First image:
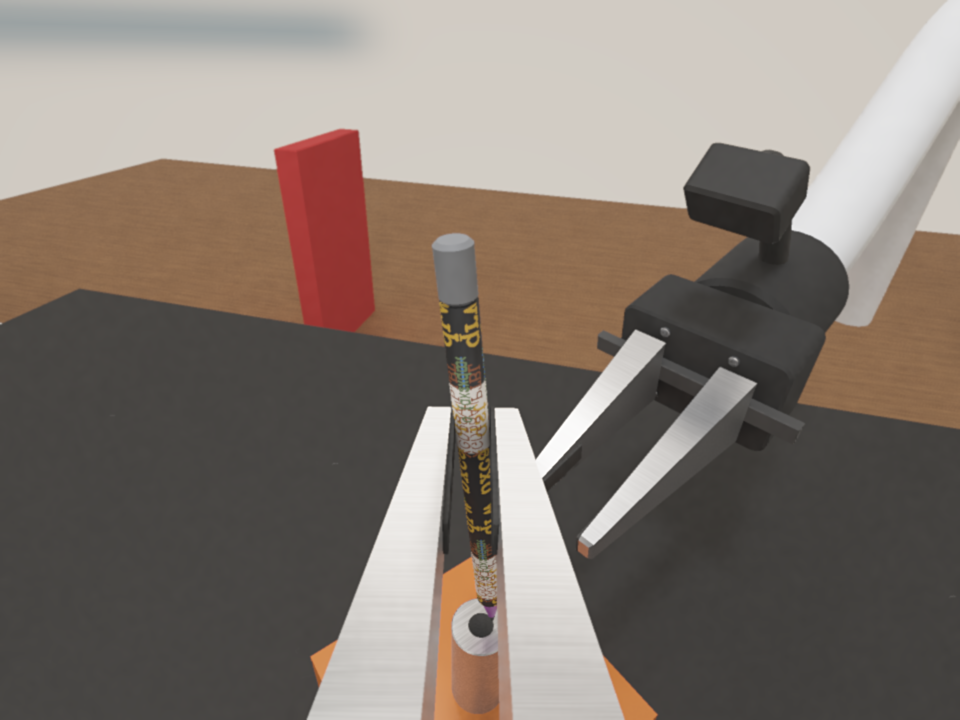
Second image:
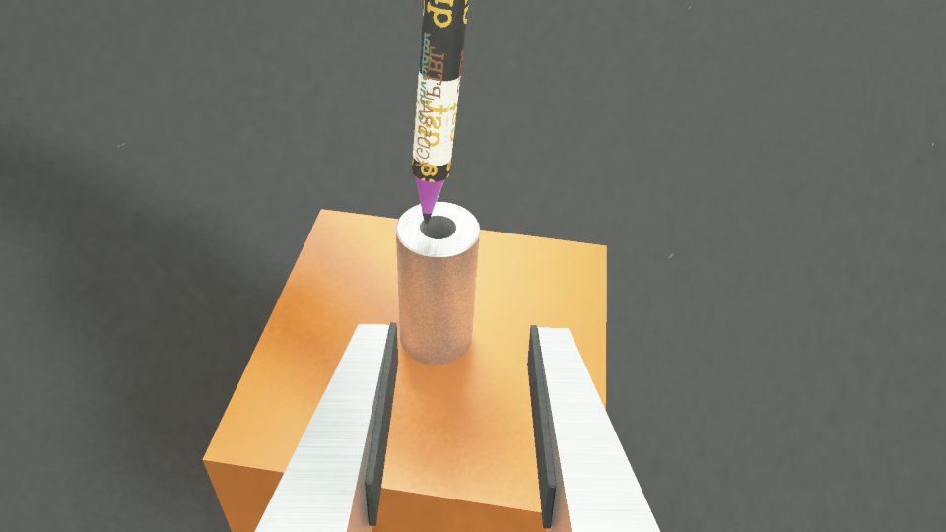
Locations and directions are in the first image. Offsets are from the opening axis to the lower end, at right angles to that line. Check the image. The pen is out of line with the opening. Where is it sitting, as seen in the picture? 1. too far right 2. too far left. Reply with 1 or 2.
1

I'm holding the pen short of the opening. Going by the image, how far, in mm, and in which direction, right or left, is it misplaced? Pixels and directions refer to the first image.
4 mm, right

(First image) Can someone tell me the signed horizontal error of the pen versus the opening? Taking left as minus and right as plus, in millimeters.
+4 mm

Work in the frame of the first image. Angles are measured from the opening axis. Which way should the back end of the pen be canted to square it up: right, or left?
It should be canted right.
